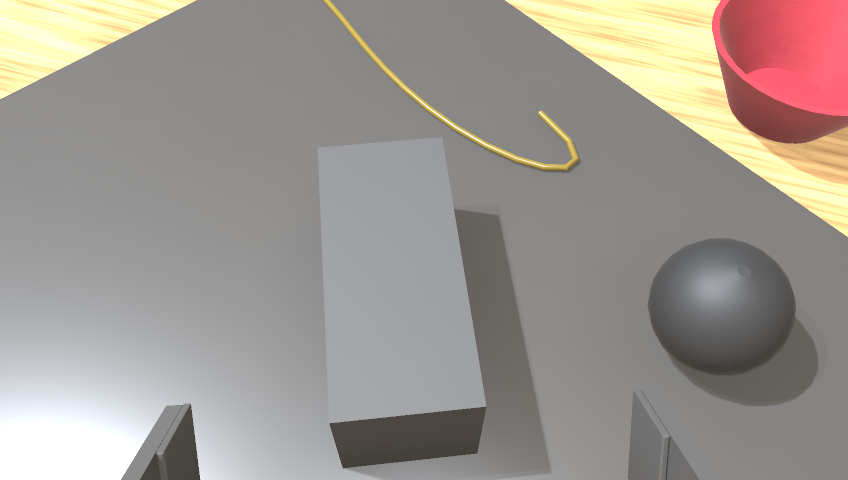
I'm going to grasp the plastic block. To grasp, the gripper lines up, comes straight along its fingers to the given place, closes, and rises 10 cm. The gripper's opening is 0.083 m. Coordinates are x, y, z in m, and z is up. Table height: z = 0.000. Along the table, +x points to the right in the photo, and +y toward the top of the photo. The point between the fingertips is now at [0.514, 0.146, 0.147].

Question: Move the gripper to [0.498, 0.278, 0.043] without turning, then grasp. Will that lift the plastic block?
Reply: Yes.
